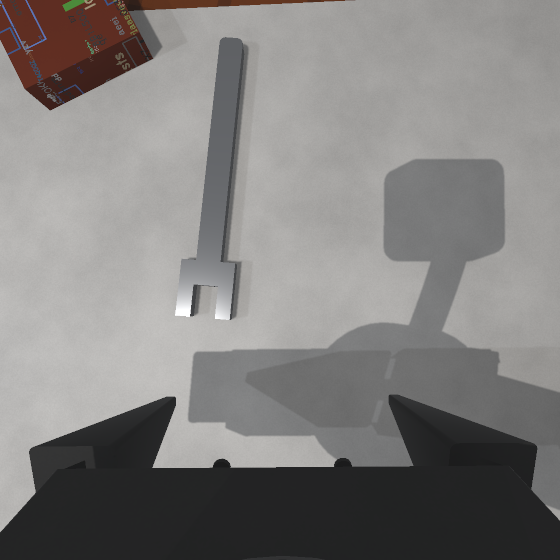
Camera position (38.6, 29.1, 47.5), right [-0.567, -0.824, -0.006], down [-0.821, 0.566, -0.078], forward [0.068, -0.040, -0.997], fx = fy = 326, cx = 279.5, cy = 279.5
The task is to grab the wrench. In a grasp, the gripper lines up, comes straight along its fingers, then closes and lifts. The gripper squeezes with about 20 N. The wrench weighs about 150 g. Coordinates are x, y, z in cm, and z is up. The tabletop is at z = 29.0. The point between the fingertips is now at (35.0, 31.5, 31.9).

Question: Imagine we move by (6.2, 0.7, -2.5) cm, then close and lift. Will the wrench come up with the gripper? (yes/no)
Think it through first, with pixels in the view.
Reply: Open fingertips: (119, 300) and (298, 298)
Their height above the table: 0.4 cm
Way in: clear.
The fingers overlap it by 0.5 cm from their tips.
Width at the pads: 2.9 cm
Once gripped, the pads press on it about 5° from head-on.
Weight: about 150 g
Center of mass: (217, 188)
The pads can hold that.
Answer: yes

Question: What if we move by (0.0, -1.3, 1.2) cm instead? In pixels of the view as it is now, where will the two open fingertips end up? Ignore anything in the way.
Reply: (193, 390) and (422, 388)

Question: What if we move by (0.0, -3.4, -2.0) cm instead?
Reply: (241, 352) and (427, 350)
